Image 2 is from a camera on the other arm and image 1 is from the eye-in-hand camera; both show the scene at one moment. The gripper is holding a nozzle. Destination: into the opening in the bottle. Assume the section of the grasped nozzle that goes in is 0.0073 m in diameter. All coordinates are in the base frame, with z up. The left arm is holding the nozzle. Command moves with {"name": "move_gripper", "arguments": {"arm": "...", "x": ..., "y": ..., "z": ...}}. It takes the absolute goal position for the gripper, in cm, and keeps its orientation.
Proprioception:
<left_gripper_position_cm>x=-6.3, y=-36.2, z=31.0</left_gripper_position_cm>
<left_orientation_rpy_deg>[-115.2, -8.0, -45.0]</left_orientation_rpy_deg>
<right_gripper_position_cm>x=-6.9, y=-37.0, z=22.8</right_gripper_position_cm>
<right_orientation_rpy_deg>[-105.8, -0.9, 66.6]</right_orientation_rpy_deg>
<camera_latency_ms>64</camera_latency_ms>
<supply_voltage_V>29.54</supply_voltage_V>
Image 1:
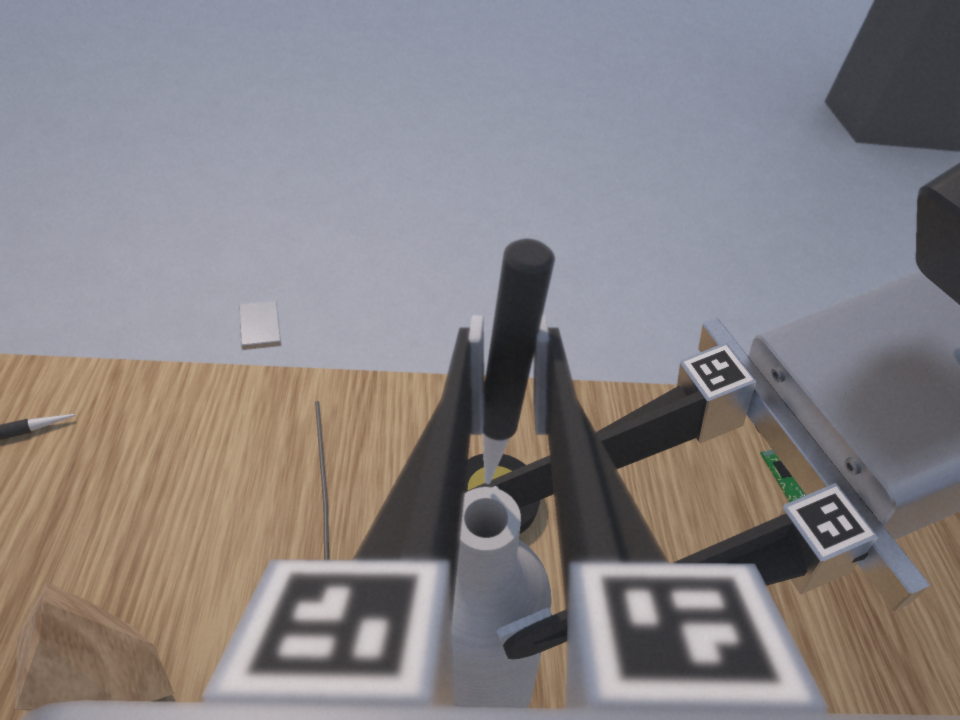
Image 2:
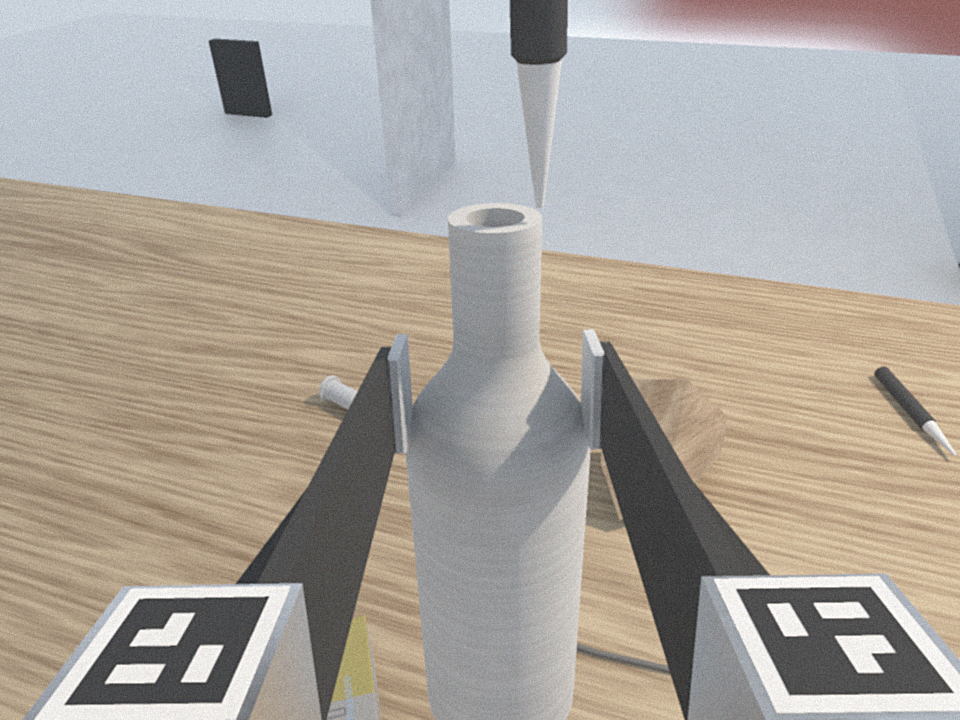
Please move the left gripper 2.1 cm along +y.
{"name": "move_gripper", "arguments": {"arm": "left", "x": -6.3, "y": -34.1, "z": 31.0}}
